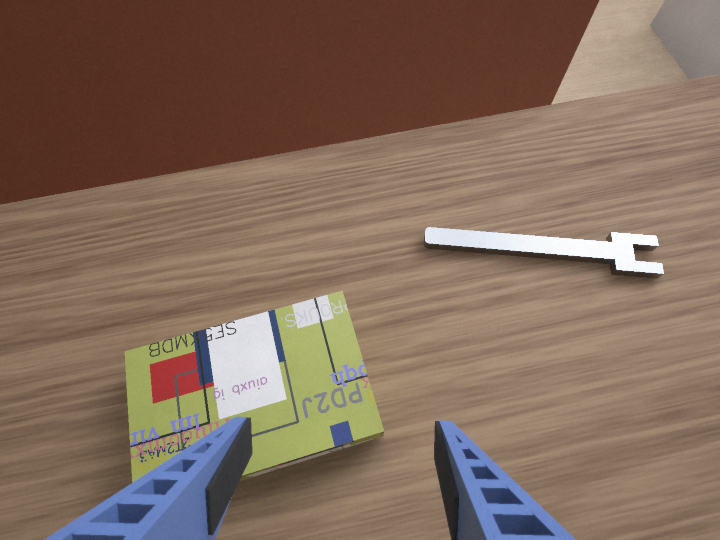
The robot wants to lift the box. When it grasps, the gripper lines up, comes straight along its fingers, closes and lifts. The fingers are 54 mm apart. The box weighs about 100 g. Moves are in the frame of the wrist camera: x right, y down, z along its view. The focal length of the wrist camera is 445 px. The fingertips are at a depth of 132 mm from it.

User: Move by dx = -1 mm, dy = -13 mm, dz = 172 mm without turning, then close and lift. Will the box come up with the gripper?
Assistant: No.

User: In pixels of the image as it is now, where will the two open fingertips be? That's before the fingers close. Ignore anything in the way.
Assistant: (311, 322) and (390, 323)

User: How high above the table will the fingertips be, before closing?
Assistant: 15 mm

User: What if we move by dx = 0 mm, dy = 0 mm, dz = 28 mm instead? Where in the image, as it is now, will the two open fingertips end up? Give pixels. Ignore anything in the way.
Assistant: (270, 406) and (421, 409)

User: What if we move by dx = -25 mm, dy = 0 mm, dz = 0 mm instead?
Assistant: (166, 435) and (347, 439)
